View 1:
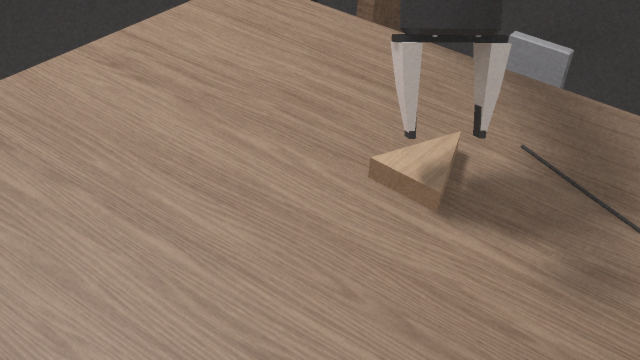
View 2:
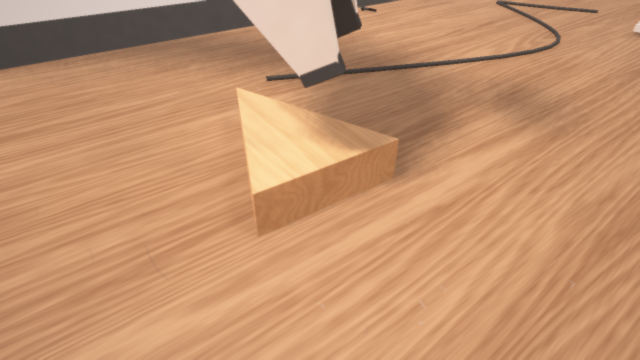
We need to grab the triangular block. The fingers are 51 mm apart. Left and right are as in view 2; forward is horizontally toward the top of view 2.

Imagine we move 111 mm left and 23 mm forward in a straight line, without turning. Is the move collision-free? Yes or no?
Yes
